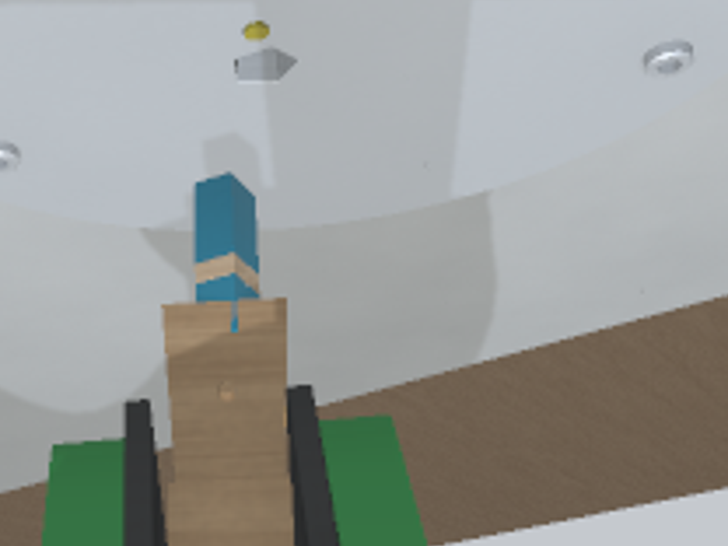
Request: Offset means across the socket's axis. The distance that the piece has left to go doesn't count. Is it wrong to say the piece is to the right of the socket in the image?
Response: Yes
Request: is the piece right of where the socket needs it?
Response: no
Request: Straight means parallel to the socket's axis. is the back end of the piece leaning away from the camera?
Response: no
